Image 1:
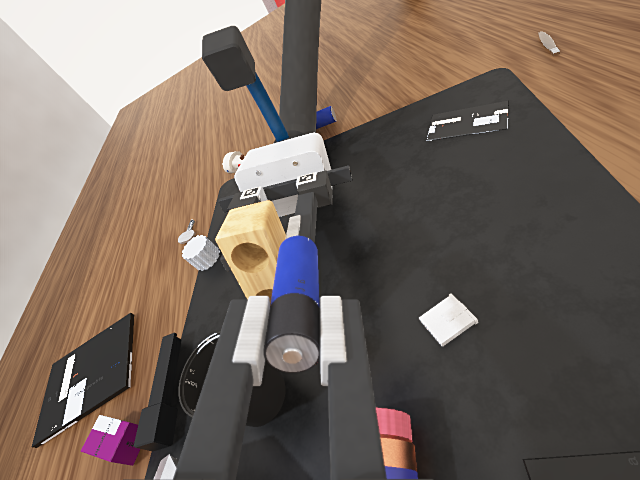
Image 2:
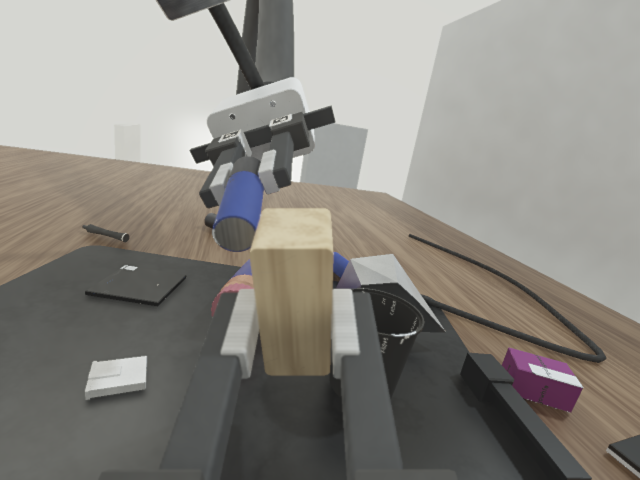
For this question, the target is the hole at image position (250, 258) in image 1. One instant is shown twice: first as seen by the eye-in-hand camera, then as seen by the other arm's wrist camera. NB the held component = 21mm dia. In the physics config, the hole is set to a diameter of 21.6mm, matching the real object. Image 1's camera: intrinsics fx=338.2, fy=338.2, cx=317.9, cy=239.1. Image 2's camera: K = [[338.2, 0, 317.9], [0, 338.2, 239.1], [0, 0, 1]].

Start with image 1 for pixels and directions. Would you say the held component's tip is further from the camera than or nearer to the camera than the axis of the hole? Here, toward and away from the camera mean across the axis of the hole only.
Nearer

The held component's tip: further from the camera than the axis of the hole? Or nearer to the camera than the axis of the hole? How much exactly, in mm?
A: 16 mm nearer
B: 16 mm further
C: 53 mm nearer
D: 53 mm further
A

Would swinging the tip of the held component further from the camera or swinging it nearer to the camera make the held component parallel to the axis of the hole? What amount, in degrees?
Nearer, 4.7 deg

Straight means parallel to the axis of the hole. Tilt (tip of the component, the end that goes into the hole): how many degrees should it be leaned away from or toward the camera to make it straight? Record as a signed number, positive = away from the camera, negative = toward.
-4.7°

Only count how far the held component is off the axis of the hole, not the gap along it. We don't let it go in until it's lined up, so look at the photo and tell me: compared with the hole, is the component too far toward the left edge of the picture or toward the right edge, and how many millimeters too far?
Toward the right edge, 25 mm
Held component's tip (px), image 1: (298, 252)
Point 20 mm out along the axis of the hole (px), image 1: (242, 281)
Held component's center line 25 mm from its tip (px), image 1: (296, 279)
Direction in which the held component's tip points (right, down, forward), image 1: [-0.02, -0.50, 0.87]
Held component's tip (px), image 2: (234, 234)
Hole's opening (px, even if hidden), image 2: (297, 242)
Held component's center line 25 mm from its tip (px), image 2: (241, 207)
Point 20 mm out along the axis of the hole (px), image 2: (299, 220)
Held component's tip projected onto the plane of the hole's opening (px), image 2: (232, 241)
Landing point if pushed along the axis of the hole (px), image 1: (299, 246)

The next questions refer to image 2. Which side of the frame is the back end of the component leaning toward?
Left
